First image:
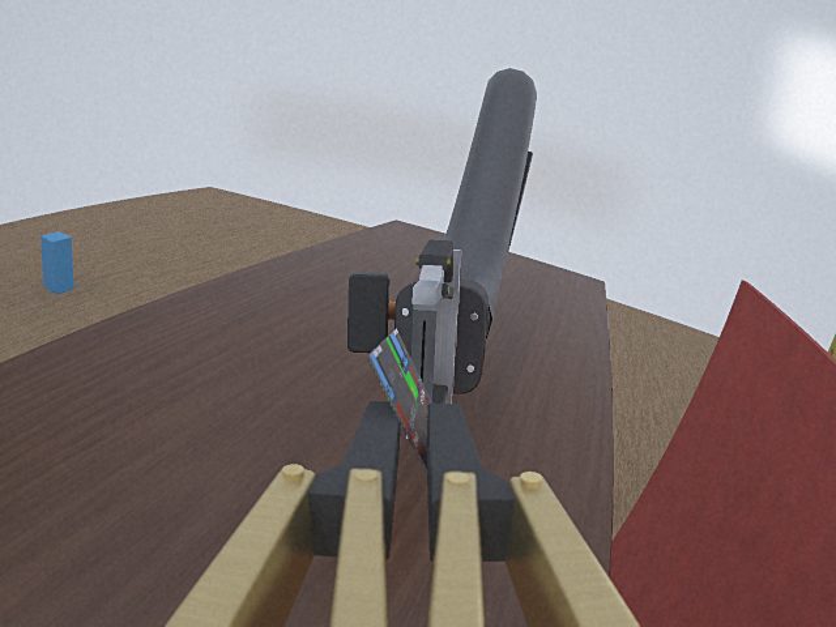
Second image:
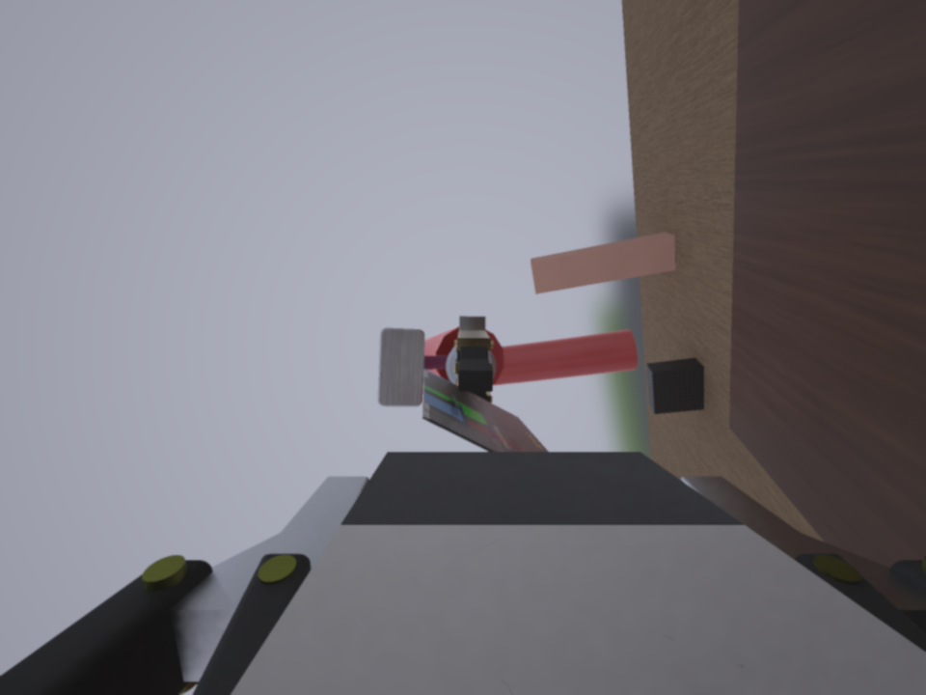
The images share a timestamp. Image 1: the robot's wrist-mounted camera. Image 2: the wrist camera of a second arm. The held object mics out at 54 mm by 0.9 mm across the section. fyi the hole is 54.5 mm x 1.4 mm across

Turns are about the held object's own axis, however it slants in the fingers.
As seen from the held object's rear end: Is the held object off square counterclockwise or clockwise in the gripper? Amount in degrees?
27° counterclockwise
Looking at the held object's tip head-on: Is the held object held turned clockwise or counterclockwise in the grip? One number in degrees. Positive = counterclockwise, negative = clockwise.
-27
